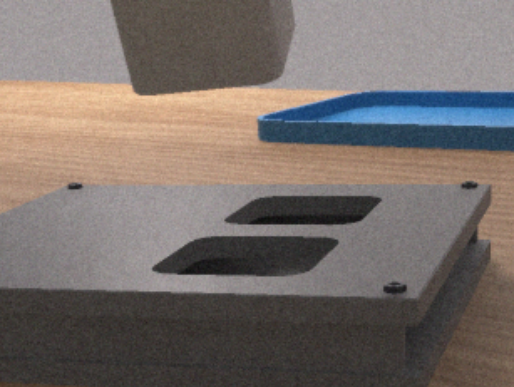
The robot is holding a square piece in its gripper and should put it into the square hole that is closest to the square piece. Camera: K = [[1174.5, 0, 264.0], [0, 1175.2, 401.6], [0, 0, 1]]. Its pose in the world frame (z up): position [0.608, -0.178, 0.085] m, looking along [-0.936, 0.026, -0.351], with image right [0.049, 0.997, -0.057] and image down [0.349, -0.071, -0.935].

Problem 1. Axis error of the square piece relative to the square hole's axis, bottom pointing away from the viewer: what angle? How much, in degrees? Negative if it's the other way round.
19
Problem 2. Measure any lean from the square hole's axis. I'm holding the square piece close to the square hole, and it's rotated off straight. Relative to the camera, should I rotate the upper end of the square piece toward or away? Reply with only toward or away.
away
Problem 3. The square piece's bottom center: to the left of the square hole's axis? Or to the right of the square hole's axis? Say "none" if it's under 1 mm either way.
Left
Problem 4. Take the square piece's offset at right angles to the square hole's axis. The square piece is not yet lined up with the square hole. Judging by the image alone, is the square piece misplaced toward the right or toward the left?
Toward the left
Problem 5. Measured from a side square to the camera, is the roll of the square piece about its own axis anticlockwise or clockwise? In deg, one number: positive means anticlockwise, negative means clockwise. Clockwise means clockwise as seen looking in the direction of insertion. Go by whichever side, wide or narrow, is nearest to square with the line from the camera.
-14
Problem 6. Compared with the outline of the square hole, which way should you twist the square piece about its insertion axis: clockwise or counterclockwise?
Twist it clockwise.
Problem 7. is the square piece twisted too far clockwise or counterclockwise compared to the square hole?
counterclockwise
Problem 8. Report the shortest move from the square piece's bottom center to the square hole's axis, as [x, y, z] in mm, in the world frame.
[1.9, 4.1, 0.0]
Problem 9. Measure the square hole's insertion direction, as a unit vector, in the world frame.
[0.00, 0.00, -1.00]
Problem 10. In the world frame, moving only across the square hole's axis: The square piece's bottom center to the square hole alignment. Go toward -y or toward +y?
+y
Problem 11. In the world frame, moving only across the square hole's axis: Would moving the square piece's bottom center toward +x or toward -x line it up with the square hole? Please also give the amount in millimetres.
+x, 1.9 mm
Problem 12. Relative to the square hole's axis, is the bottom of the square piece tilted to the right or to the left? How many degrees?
Right, 7°
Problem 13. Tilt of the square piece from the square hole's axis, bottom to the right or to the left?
Right
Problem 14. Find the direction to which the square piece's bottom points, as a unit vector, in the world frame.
[-0.32, 0.13, -0.94]
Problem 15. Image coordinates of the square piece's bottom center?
[216, 56]
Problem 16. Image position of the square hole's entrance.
[247, 254]
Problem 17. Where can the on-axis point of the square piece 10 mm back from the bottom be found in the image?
[207, 11]
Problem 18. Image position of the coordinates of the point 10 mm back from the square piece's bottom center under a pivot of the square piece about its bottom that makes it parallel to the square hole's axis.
[212, 7]
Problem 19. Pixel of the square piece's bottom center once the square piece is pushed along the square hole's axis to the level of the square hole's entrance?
[229, 253]
